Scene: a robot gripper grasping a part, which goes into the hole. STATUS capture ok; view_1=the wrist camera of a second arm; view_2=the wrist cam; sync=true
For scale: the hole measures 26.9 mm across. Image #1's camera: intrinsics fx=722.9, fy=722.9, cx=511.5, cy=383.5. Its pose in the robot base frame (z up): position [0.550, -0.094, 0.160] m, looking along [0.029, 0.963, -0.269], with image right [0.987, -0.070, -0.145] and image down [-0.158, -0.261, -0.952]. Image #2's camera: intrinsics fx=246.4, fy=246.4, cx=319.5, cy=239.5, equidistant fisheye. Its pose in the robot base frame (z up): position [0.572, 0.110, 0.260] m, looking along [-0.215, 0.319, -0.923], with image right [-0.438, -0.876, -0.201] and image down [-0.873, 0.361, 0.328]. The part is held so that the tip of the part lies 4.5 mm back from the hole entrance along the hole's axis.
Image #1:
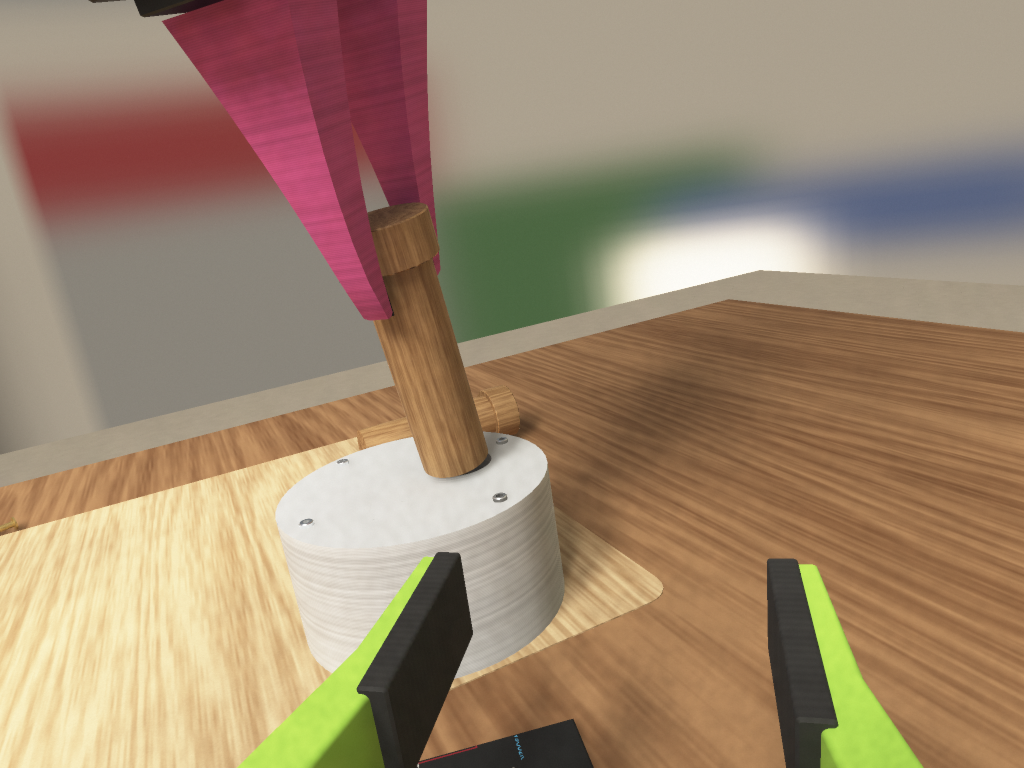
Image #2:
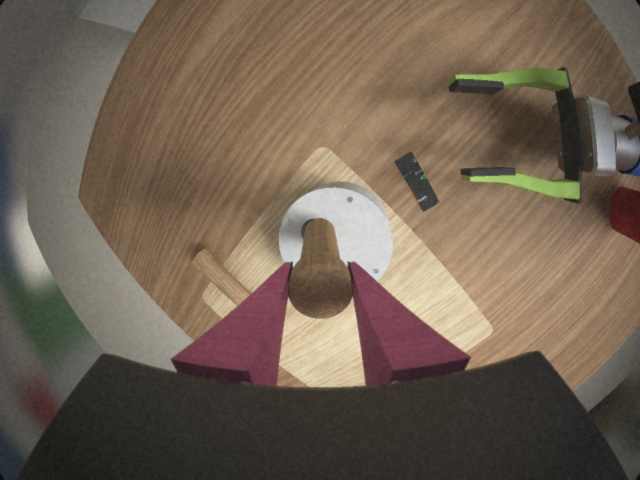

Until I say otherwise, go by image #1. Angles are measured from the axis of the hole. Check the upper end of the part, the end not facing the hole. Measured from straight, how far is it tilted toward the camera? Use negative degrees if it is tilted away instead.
10°

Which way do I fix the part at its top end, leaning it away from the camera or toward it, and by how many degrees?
Away from the camera, 10°

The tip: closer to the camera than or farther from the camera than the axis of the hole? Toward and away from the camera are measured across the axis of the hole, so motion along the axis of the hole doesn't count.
Closer

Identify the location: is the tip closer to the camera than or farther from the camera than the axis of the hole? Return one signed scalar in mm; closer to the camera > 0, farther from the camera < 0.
6
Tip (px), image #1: x=455, y=458
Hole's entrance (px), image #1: x=458, y=463
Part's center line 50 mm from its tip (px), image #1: x=420, y=345
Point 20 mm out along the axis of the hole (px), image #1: x=450, y=416
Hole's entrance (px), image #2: x=315, y=233
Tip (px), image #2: x=320, y=232
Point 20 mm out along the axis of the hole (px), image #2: x=310, y=240
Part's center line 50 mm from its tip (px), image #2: x=320, y=255
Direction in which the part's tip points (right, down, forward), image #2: [0.00, -0.34, 0.94]
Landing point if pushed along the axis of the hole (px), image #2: x=321, y=231
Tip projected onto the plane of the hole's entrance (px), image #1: x=457, y=468
